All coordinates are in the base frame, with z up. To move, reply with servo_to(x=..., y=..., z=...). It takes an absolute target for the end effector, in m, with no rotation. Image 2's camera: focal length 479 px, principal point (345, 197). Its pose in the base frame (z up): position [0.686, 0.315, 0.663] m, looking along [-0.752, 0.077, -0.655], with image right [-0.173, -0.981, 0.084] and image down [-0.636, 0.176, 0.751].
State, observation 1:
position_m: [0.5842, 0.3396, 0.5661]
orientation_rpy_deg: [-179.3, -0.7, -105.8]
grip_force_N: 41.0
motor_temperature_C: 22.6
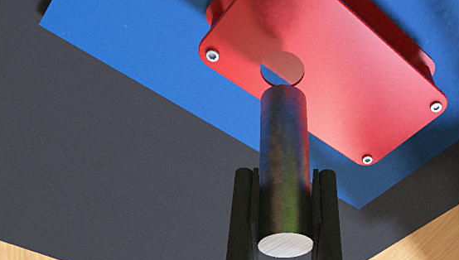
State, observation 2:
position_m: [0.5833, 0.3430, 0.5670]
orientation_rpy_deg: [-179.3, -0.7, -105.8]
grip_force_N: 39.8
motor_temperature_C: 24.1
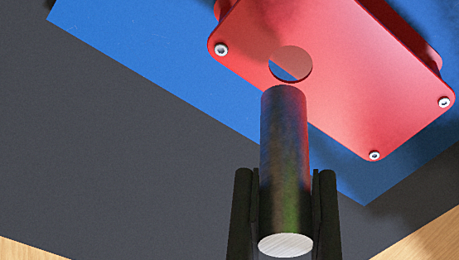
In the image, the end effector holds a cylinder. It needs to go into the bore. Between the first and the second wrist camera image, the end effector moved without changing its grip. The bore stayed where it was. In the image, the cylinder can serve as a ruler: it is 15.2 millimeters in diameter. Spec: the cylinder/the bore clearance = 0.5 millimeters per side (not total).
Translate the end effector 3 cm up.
servo_to(x=0.5833, y=0.3430, z=0.5970)
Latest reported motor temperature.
24.1 C
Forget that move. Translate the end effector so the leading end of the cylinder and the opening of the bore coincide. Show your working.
Now at [0.5833, 0.3430, 0.5670]
Move by [-0.0006, -0.0025, -0.0211]
x: 0.5833 - 0.0006 = 0.5827
y: 0.3430 - 0.0025 = 0.3405
z: 0.5670 - 0.0211 = 0.5459
=> servo_to(x=0.5827, y=0.3405, z=0.5459)
